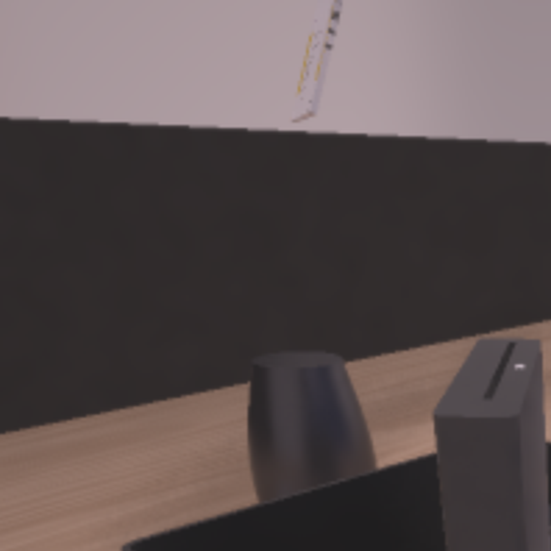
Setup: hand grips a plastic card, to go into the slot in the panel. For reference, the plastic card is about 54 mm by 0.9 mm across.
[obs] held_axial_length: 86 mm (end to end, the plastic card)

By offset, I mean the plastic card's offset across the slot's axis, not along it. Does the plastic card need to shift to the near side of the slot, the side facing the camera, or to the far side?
far

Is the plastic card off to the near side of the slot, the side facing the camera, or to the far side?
near

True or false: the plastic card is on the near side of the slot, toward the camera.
True

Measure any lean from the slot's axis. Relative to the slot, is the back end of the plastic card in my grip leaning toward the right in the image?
Yes

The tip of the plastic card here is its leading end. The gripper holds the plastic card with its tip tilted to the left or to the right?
The tip is tilted to the left.

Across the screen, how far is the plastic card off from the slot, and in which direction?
30.1 mm to the left

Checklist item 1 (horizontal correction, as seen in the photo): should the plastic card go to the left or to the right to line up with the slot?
Right

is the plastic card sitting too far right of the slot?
no

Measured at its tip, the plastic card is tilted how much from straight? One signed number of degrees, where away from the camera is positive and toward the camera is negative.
-4°

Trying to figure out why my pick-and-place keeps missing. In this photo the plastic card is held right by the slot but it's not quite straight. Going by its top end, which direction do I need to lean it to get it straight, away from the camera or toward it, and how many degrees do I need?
Toward the camera, 4°
